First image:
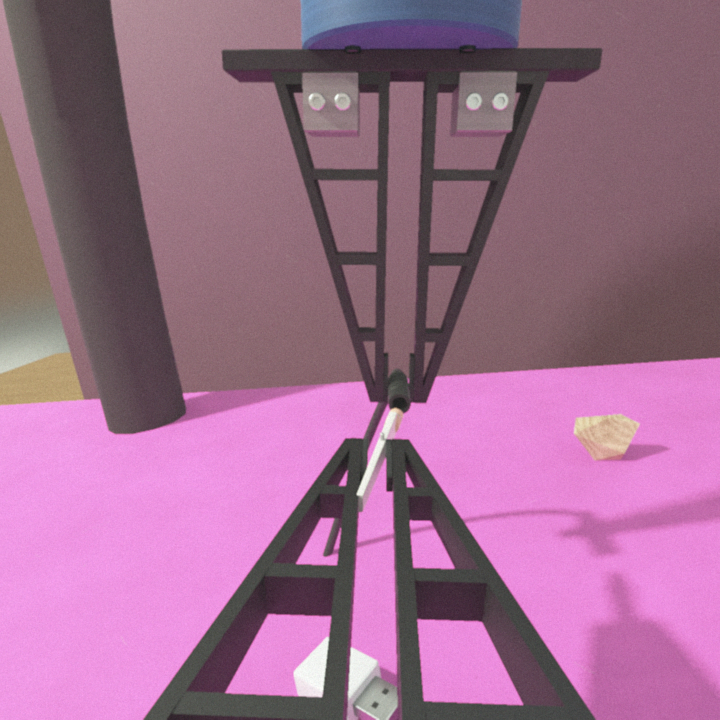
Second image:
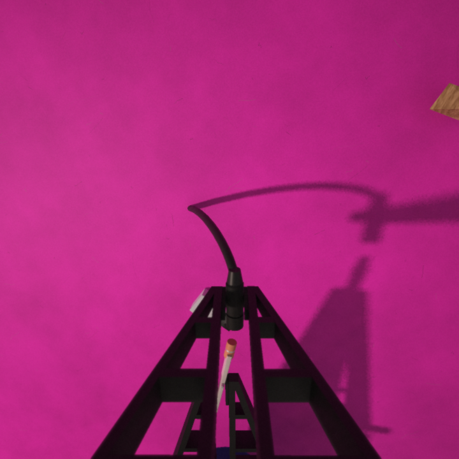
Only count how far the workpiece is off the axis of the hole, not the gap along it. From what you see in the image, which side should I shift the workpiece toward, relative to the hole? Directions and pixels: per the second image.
The right
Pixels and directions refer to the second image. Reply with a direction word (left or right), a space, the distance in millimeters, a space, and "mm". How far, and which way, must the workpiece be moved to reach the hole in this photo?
right 1 mm
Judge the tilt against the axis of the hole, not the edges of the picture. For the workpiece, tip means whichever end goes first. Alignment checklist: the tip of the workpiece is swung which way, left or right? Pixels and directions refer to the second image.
right
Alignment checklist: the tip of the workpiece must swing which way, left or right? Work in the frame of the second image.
left
